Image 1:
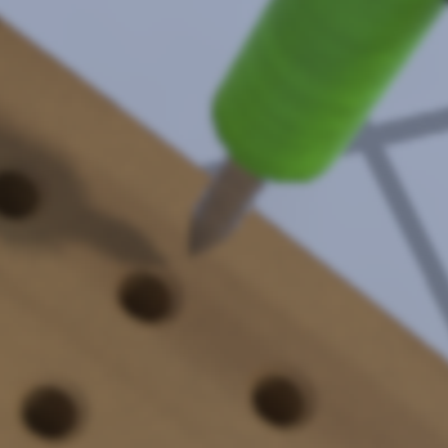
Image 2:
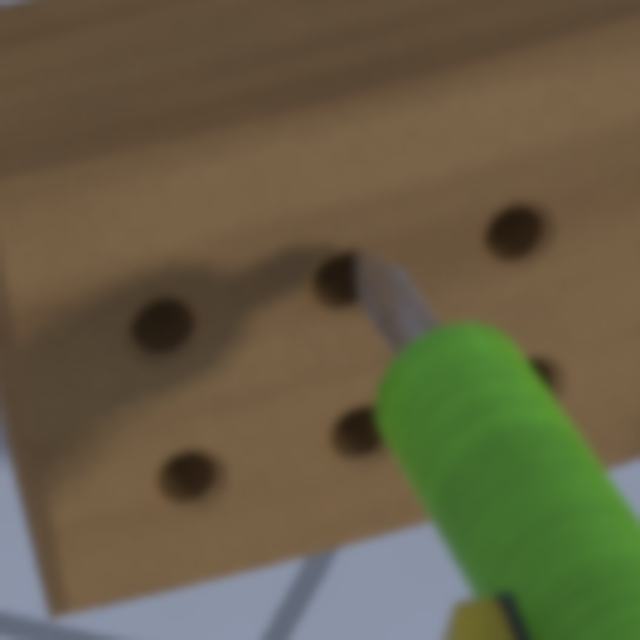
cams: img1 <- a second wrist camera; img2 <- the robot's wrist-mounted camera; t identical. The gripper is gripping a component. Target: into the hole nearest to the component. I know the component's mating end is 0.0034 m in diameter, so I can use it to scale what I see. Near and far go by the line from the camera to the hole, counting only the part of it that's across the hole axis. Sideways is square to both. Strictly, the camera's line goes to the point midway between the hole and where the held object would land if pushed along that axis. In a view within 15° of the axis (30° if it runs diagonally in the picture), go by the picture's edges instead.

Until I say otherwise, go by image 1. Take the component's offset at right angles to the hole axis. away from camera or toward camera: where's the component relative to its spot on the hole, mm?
away from camera, 3 mm

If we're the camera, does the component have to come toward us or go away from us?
toward us

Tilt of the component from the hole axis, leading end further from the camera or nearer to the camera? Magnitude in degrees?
0°

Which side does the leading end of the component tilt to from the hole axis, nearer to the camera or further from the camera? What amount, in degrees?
0°
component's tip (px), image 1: (190, 255)
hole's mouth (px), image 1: (147, 292)
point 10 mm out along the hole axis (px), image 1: (187, 229)
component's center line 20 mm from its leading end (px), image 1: (281, 117)
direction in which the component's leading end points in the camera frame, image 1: [-0.18, 0.42, 0.89]
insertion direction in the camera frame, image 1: [-0.18, 0.42, 0.89]
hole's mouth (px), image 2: (344, 285)
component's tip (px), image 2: (360, 253)
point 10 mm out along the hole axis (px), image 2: (386, 354)
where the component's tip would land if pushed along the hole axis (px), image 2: (351, 238)
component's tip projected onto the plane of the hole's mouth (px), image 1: (181, 269)
